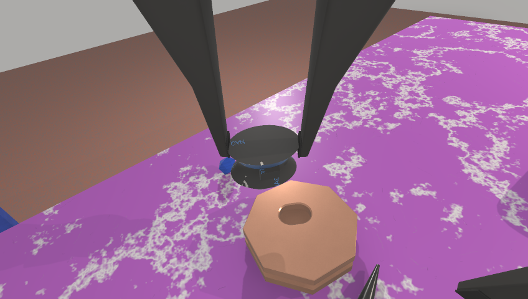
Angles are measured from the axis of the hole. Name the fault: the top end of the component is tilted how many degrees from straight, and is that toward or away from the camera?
8 degrees toward the camera

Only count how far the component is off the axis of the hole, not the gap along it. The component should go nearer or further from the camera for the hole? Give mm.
Nearer, 13.0 mm.

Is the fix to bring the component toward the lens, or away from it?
Toward the lens, 13.0 mm.

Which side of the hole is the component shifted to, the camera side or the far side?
The far side, 13.0 mm.

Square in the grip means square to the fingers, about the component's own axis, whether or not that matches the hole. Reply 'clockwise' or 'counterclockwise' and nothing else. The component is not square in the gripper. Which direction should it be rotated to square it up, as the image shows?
clockwise

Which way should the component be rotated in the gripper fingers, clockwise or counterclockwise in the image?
Clockwise

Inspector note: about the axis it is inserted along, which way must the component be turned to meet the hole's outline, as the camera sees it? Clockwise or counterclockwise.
clockwise

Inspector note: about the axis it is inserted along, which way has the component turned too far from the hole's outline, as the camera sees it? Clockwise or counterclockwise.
counterclockwise

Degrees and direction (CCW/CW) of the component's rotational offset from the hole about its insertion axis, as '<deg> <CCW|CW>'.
8 CCW

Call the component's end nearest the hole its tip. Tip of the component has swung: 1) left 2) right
1

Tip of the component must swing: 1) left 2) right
2

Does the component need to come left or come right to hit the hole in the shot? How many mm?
Right, 22.9 mm

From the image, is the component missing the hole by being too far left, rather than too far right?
Yes
